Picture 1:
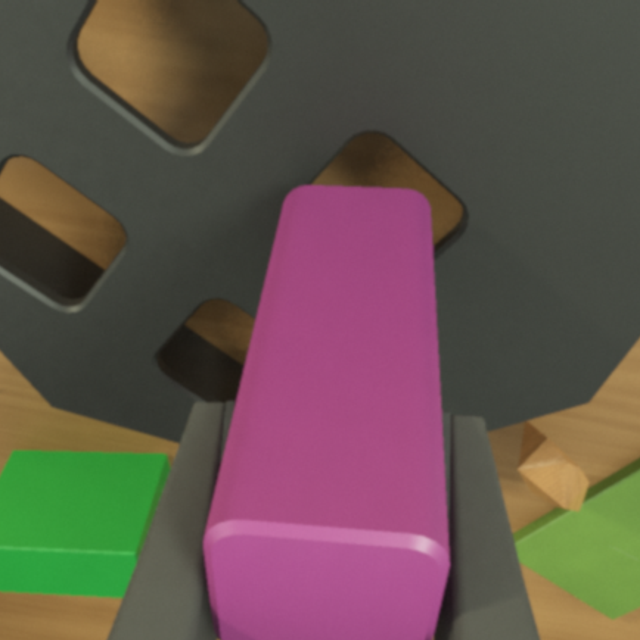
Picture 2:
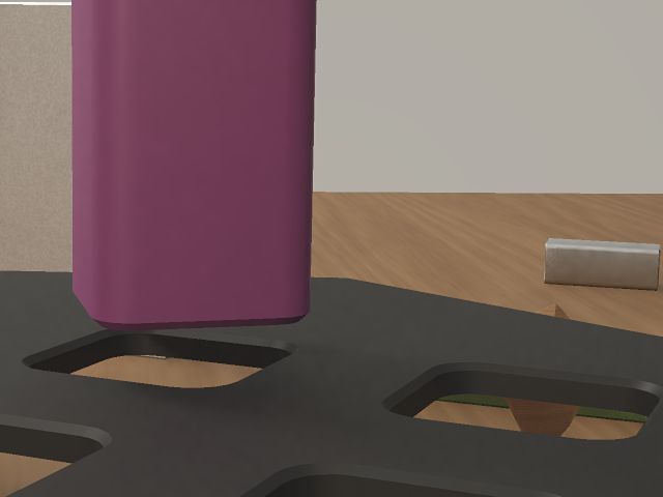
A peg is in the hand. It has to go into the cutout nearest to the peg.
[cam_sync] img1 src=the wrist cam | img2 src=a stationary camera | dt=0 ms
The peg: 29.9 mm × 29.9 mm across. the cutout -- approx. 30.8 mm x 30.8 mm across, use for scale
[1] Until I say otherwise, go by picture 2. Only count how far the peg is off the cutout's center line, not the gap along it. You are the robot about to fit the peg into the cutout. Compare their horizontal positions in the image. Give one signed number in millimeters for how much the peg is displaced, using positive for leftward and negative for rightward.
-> -3.3 mm

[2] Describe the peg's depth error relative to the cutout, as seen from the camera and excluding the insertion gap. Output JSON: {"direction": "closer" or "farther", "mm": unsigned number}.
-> {"direction": "closer", "mm": 2.9}

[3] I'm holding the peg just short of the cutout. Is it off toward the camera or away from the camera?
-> It's off toward the camera.
